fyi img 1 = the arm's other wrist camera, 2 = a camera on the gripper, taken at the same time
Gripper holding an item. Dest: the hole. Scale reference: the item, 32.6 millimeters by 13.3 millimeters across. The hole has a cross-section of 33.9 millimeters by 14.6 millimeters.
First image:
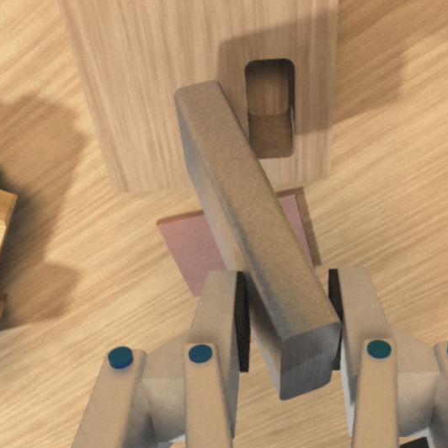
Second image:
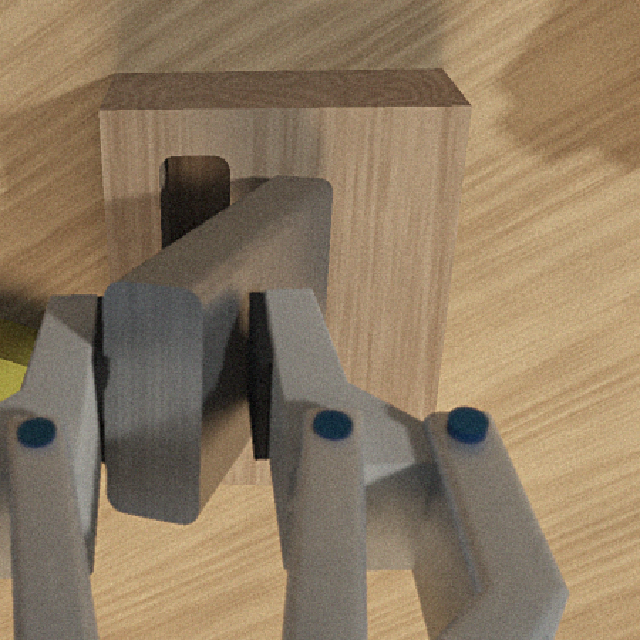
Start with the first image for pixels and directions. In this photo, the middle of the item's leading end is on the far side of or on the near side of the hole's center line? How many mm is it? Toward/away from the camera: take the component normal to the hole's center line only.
near side, 0.4 mm
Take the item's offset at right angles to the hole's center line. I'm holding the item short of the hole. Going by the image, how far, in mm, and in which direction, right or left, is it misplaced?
20.7 mm, left
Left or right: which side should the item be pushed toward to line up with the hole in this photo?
right
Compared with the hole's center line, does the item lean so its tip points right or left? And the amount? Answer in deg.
left, 17°
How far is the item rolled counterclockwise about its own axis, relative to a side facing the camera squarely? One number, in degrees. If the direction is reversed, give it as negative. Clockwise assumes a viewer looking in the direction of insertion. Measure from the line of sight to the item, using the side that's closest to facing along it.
-13
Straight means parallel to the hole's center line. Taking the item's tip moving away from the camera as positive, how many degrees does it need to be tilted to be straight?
10°
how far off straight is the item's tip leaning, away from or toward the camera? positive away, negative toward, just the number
-10°
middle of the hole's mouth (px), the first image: (271, 112)
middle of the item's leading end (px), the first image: (202, 130)
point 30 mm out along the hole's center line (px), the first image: (278, 170)
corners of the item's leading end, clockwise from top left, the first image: (172, 89), (220, 78), (227, 164), (187, 174)
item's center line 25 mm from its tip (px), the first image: (229, 189)
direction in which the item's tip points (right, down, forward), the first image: [-0.36, -0.78, 0.52]
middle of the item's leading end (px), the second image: (296, 256)
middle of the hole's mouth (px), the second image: (195, 232)
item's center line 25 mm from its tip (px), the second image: (264, 290)
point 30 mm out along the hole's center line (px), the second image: (189, 297)
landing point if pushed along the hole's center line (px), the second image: (293, 238)
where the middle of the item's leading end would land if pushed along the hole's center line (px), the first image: (203, 112)
